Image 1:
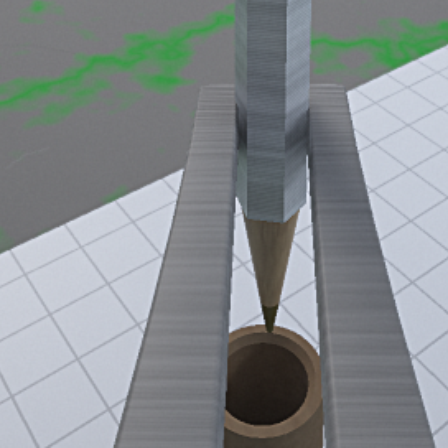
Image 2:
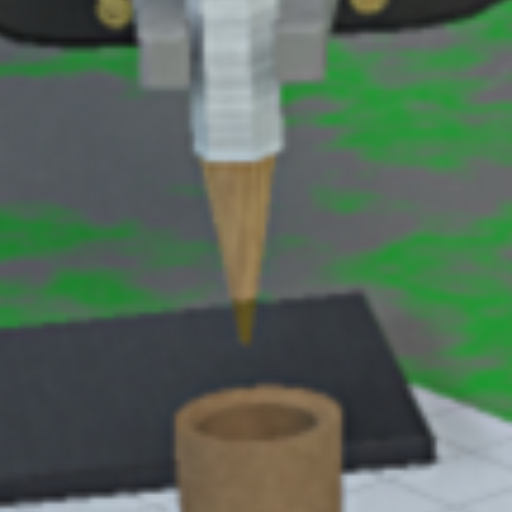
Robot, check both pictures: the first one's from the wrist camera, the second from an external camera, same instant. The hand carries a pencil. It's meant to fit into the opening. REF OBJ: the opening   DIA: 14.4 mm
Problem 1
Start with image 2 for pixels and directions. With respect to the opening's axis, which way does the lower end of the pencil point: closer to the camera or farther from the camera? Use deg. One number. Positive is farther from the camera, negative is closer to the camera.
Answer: 0

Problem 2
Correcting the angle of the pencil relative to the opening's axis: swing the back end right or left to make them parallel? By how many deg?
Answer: 0°
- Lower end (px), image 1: (269, 330)
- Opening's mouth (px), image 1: (262, 377)
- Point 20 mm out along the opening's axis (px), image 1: (263, 275)
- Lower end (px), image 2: (245, 343)
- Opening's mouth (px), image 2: (257, 416)
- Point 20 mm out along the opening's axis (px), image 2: (251, 259)
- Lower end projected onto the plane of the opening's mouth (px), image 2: (248, 416)
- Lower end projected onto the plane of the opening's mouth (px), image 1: (269, 376)
